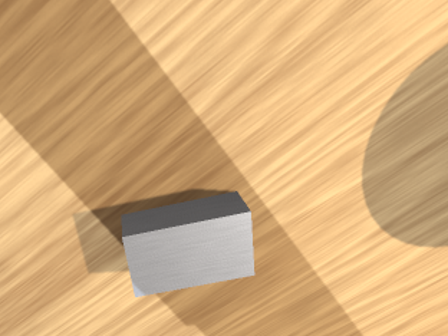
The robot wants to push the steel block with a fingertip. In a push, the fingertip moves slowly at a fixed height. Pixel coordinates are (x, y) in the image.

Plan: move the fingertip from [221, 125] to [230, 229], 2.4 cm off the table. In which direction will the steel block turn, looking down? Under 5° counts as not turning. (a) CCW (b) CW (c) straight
b
